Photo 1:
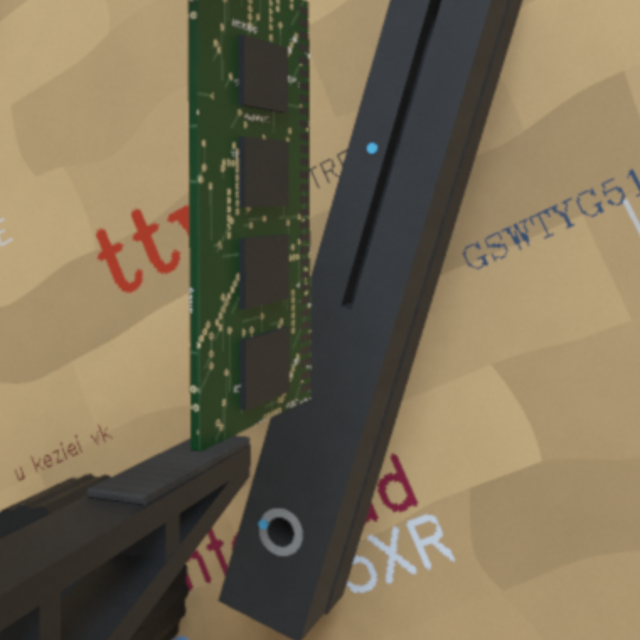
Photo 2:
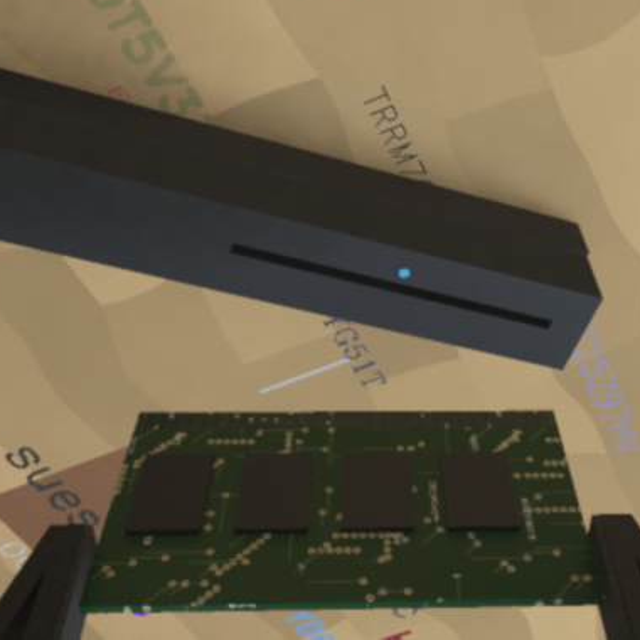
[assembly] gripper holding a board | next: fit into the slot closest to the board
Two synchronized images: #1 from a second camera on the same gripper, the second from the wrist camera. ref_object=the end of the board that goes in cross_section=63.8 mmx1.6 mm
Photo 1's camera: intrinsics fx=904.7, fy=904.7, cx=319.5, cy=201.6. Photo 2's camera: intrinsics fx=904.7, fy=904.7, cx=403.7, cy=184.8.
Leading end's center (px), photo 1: (306, 200)
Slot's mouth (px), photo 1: (390, 153)
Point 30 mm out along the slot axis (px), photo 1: (339, 144)
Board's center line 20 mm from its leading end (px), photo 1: (245, 201)
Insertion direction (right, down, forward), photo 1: [0.36, 0.00, 0.93]
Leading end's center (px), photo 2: (348, 414)
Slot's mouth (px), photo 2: (397, 288)
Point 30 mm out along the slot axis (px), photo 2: (405, 401)
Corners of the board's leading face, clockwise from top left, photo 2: (146, 411), (546, 409), (545, 417), (147, 419)
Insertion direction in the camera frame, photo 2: [-0.05, -0.52, 0.85]
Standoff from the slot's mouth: 36.2 mm
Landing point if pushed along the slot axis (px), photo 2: (349, 273)
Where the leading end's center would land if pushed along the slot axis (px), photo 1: (373, 200)
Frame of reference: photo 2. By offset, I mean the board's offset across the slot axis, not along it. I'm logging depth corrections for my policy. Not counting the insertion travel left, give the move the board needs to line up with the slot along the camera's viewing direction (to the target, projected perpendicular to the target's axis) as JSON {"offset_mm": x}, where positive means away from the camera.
{"offset_mm": 4.0}
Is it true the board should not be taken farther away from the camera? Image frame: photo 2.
No
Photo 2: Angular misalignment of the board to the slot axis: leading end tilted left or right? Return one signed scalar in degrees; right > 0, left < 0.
0
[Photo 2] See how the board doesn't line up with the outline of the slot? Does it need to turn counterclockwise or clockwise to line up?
clockwise
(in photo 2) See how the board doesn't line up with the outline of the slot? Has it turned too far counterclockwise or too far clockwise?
counterclockwise
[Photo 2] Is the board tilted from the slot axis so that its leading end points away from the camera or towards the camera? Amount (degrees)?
3° away
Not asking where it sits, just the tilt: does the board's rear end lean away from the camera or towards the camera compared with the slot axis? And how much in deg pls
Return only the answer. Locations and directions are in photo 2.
3° towards
